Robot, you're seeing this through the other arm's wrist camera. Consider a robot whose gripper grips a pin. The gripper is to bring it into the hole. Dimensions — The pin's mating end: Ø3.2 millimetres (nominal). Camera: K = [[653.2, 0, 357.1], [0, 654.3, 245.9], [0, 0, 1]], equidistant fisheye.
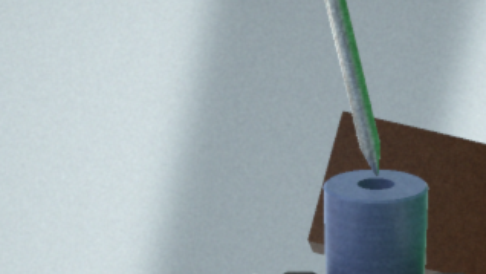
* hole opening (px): (375, 183)
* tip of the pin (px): (377, 175)
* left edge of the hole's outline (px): (357, 183)
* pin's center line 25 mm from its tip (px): (340, 19)
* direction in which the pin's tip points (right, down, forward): [0.23, 0.94, 0.24]
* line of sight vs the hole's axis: 72°
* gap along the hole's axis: 1 mm
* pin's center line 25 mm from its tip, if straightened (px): (377, 14)
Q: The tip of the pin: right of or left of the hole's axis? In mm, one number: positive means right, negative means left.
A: 0
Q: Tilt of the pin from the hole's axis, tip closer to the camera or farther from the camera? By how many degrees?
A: closer, 9°
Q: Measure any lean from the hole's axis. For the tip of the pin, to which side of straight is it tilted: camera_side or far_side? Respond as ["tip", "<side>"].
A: ["tip", "camera_side"]
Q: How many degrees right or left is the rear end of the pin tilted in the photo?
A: 13° left.
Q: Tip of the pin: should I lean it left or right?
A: Left.
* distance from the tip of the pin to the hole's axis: 0 mm
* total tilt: 16°
